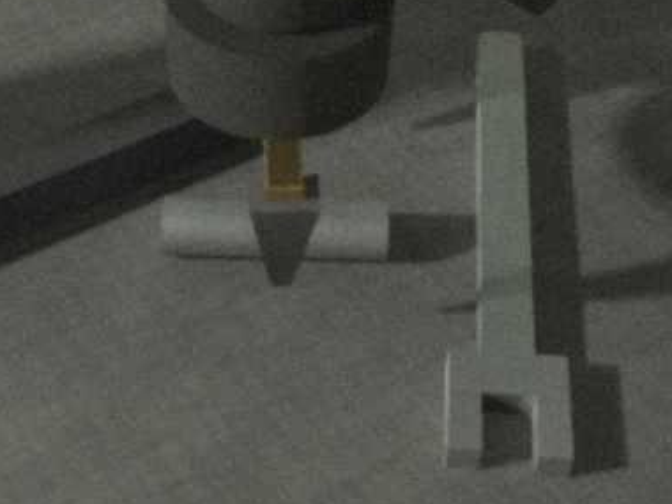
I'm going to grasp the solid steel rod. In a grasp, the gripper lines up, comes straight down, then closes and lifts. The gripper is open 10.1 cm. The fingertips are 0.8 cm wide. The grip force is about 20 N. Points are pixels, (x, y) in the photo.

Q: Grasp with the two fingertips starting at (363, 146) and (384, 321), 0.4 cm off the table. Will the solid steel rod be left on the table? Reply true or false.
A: false
